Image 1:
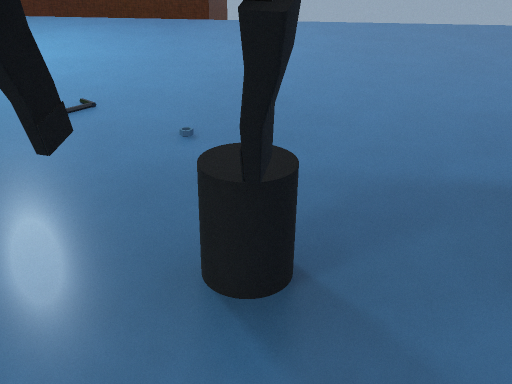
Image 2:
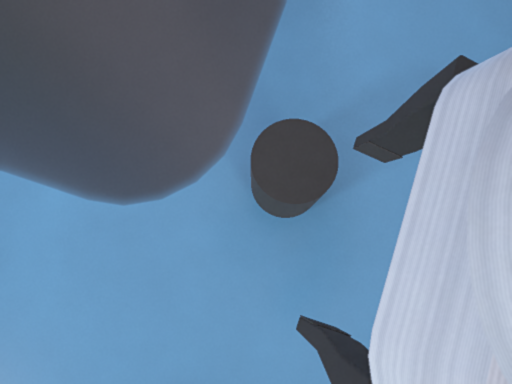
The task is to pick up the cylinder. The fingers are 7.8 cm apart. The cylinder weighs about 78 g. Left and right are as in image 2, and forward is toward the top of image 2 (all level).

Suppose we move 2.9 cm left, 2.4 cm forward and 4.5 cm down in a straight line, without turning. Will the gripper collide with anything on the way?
Yes
